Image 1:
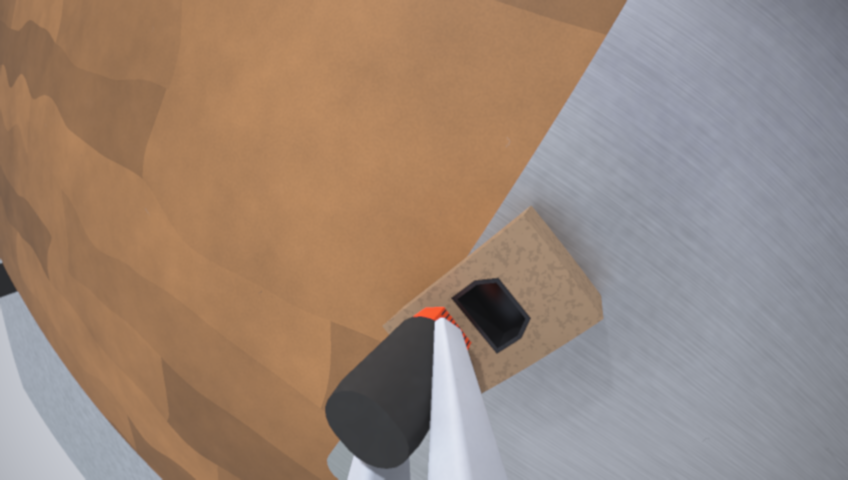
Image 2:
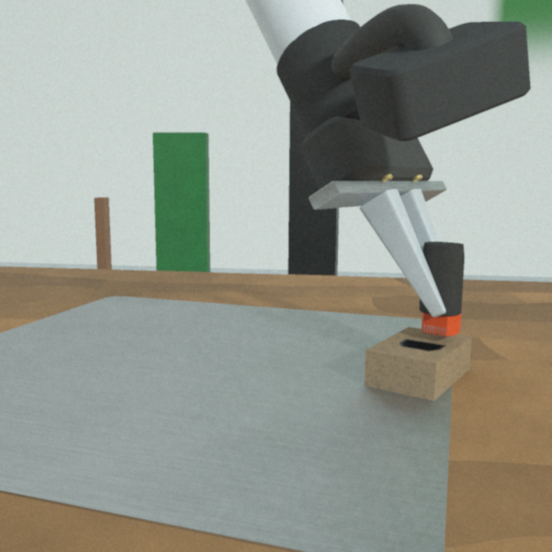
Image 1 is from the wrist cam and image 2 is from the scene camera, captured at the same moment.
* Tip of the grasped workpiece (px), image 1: [442, 334]
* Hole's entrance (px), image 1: [494, 312]
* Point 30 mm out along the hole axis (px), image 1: [461, 372]
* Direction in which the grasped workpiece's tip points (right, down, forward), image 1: [0.36, -0.22, 0.91]
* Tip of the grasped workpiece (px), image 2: [438, 332]
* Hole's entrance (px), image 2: [420, 345]
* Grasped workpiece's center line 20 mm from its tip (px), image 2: [441, 290]
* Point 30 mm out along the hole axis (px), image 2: [423, 280]
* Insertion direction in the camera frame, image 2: [-0.01, 0.99, 0.17]
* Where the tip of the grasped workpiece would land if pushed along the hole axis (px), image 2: [438, 340]
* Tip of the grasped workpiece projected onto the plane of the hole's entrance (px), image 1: [447, 328]
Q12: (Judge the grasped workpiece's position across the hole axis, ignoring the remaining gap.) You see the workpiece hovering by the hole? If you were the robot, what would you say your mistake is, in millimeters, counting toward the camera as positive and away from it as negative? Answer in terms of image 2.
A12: -11 mm
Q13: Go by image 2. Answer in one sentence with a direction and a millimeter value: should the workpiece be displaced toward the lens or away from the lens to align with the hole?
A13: It should be displaced 11 mm toward the lens.
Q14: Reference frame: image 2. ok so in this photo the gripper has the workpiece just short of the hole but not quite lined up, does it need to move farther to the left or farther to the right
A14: farther to the left
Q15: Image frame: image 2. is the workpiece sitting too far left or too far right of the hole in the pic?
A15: too far right
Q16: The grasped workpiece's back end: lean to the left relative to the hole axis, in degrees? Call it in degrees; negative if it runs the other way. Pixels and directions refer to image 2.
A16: -0.1
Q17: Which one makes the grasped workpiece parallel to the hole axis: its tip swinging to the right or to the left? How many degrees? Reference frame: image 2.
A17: Right, 0.1°
